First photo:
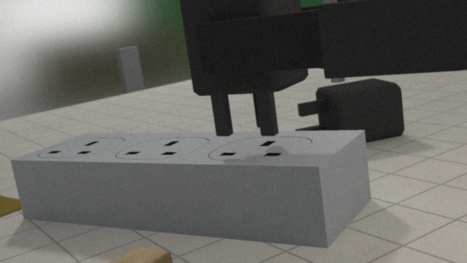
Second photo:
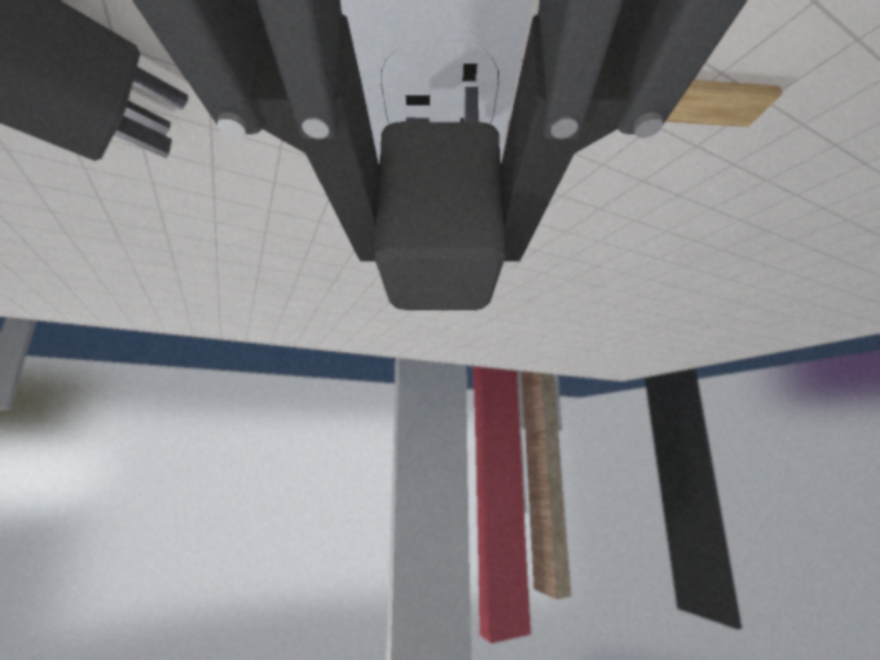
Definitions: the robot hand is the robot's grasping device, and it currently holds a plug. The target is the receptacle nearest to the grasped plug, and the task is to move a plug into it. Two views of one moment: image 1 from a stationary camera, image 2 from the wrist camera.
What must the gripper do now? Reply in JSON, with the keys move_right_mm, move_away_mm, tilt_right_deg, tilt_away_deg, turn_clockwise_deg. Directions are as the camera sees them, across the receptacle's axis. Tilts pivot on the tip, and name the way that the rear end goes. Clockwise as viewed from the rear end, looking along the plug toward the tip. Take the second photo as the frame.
{"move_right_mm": -0.2, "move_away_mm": 0.0, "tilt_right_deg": 0, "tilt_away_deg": 0, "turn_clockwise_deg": 0}
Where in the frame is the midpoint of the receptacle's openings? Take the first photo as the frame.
[260, 148]
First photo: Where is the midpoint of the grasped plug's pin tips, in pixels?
[257, 129]
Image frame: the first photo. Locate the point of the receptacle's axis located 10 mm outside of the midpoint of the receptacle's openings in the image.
[257, 126]
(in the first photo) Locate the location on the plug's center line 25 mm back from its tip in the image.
[249, 73]
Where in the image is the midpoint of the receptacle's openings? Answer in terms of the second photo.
[439, 100]
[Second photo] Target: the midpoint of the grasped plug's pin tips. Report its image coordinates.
[440, 120]
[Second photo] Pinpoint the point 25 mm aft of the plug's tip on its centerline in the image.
[440, 184]
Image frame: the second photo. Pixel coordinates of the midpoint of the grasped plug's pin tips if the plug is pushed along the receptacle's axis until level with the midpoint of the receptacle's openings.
[440, 100]
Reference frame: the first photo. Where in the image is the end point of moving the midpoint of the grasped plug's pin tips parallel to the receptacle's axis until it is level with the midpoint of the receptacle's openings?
[259, 148]
